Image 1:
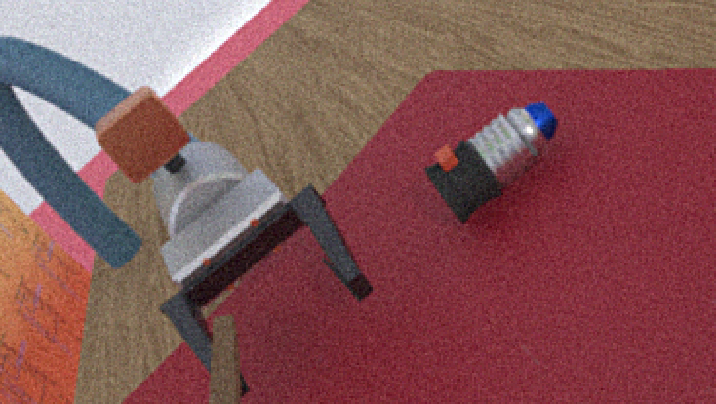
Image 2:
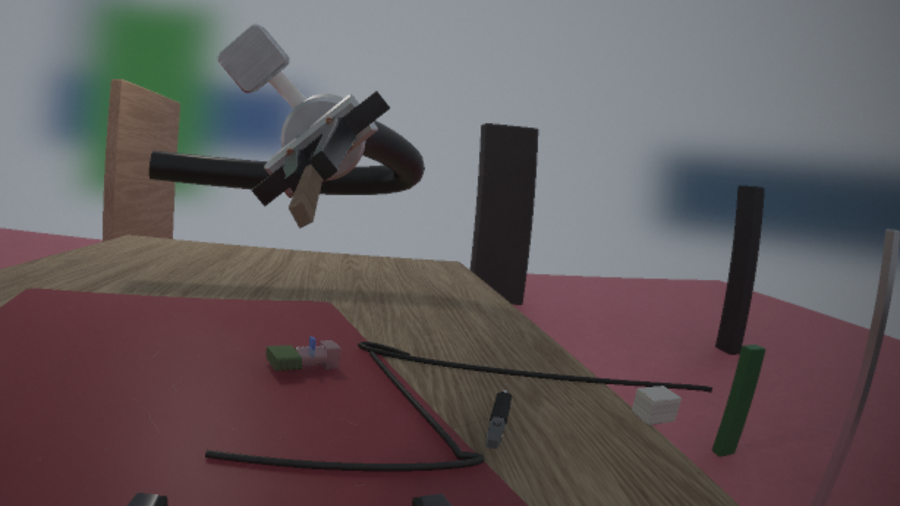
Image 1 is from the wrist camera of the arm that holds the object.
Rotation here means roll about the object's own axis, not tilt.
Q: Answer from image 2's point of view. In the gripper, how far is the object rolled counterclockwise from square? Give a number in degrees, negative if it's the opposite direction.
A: -11.0
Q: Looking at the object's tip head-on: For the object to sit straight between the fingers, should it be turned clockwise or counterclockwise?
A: Counterclockwise
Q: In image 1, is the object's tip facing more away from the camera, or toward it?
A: Away
